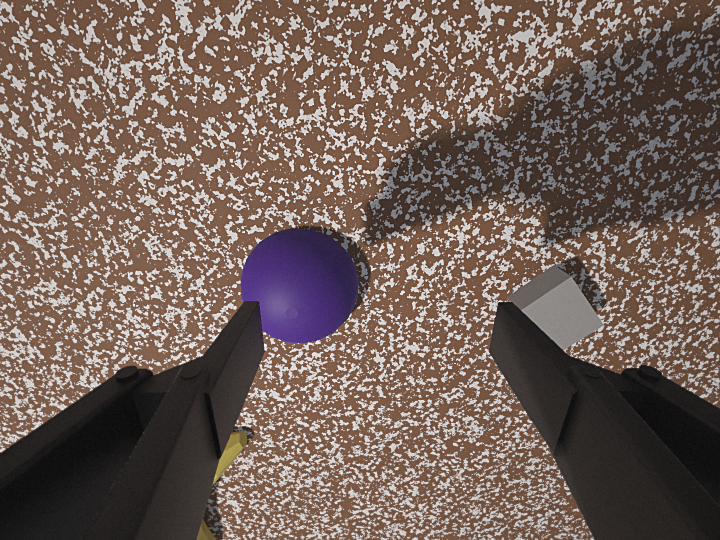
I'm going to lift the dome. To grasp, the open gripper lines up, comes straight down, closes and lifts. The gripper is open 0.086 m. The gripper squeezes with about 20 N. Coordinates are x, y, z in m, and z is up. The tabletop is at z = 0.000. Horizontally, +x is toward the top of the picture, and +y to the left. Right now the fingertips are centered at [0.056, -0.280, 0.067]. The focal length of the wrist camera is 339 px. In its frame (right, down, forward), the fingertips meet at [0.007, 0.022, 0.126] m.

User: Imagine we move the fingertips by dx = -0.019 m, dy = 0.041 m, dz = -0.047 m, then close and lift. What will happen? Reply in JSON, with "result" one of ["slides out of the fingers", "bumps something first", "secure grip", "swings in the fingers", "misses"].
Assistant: {"result": "slides out of the fingers"}

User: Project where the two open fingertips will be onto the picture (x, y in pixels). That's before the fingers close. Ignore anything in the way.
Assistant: [209, 311] and [375, 312]

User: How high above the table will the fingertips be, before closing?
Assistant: 0.020 m

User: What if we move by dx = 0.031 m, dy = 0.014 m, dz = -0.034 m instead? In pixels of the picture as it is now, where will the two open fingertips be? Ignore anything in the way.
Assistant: [240, 223] and [440, 224]

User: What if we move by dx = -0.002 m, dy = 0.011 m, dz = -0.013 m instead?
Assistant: [243, 314] and [454, 314]

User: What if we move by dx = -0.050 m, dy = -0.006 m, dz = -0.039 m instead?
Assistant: [302, 368] and [463, 368]

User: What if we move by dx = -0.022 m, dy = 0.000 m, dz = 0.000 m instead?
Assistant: [268, 375] and [484, 374]
